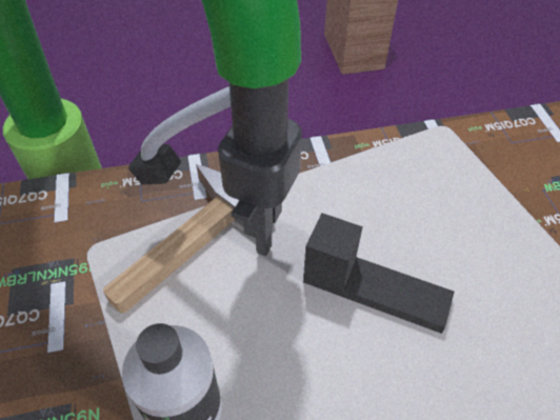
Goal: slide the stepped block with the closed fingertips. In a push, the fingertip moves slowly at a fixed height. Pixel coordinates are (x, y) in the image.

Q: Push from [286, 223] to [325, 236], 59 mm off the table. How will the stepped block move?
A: It slides along with almost no turn.
